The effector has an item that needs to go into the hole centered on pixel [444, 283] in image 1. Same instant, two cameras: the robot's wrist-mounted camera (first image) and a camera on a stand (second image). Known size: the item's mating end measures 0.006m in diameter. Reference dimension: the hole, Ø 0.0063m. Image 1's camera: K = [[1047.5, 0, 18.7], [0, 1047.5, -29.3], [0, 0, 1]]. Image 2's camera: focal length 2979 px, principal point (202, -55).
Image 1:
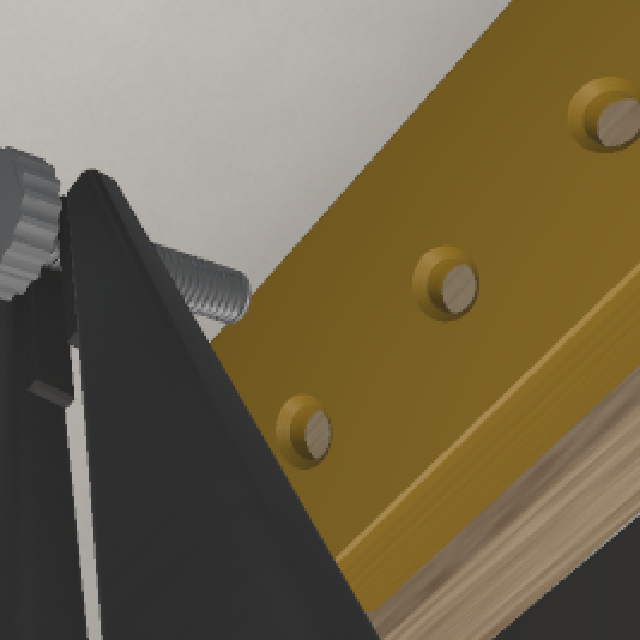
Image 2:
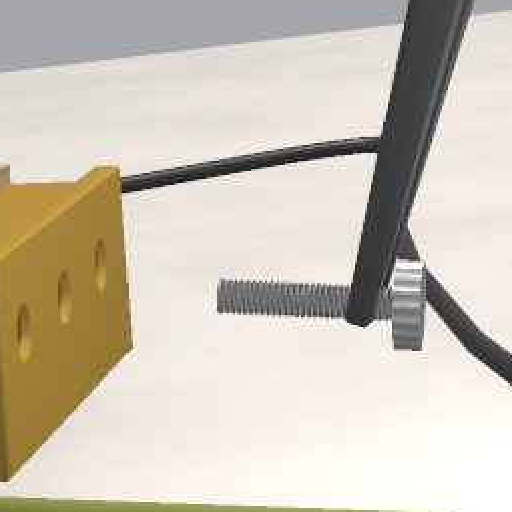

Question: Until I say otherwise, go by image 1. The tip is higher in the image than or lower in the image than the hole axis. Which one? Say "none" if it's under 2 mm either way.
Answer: Lower

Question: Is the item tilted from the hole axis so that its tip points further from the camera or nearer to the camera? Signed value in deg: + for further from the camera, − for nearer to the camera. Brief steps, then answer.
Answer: If it were straight, the item would be seen about 44° from end-on
It's seen about 49° from end-on
Its rear end leans 49 - 44 = 5° further from the camera, so its tip points nearer to the camera
So: -5

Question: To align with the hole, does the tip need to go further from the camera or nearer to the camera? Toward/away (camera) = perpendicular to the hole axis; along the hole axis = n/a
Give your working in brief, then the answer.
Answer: Image 1: tip at (234, 297), hole at (444, 283)
Image 2: tip at (218, 296), hole at (64, 296)
Let g be the gap along the axis, d the offset away from image 1's camera, and s the offset downward in image 1
s ≈ 8.8 mm
In image 1 it looks 20.1 mm out along the axis: 0.57 g + 0.82 d - 0.05 s = 20.1
In image 2 it looks 25.0 mm out along the axis: 0.97 g + 0.17 d + 0.17 s = 25.0
Solving: g = 22.6 mm, d = 9.3 mm
So: Nearer

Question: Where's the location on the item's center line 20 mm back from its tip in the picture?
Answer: (90, 250)

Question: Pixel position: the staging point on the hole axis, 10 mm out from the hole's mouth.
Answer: (391, 264)

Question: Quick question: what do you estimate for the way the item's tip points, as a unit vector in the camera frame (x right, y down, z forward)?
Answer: [0.83, 0.37, 0.41]

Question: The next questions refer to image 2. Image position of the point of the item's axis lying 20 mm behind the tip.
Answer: (341, 302)

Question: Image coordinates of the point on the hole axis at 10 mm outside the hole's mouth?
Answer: (126, 295)

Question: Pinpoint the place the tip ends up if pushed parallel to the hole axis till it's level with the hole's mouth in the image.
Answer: (84, 299)

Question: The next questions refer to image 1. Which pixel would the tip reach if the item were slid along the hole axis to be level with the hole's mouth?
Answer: (361, 335)

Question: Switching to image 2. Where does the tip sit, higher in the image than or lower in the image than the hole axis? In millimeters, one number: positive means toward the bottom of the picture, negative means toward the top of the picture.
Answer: +0.6

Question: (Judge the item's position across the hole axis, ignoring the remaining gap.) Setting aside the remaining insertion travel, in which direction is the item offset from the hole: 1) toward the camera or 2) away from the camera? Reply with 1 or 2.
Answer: 2
